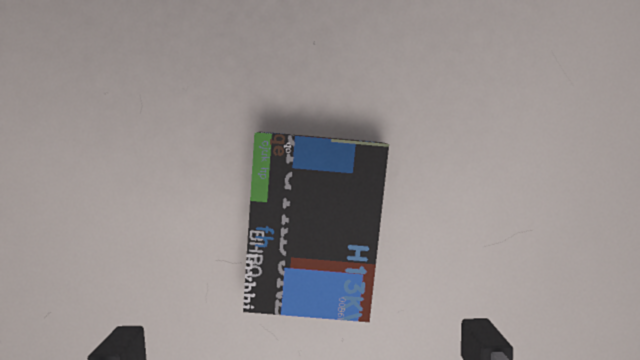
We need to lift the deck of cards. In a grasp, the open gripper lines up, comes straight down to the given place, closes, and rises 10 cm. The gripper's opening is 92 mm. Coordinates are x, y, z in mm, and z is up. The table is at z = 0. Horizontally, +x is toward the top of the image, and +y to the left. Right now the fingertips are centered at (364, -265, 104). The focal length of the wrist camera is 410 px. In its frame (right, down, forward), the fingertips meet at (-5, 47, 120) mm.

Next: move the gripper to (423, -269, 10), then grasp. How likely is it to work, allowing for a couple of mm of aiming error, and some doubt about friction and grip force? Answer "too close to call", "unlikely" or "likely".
too close to call
